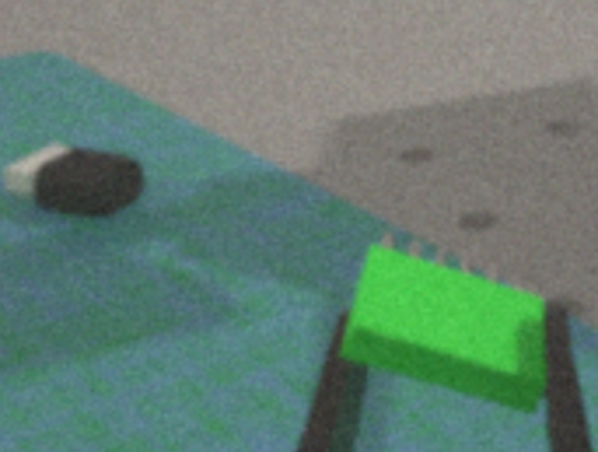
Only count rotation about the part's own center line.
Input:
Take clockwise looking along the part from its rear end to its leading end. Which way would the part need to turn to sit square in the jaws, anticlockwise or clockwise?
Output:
Anticlockwise
